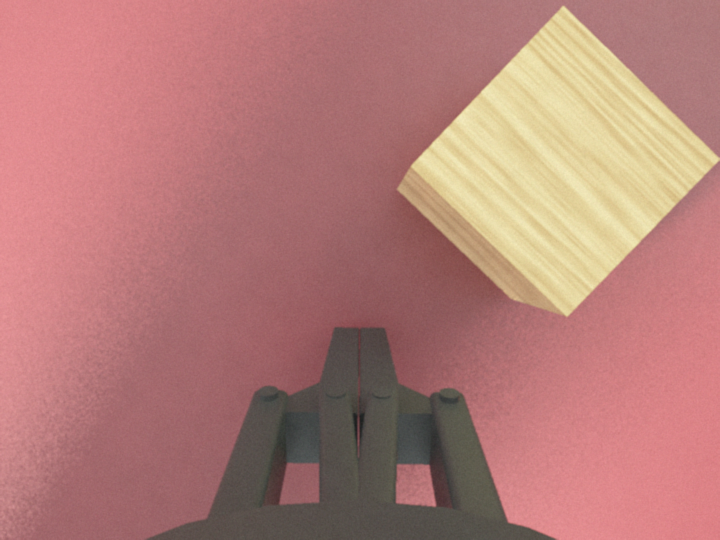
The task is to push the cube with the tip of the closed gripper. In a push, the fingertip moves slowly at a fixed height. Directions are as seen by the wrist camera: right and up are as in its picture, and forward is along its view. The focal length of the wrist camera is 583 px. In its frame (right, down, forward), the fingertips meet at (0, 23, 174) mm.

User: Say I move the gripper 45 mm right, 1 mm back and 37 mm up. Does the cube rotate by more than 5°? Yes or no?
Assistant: Yes
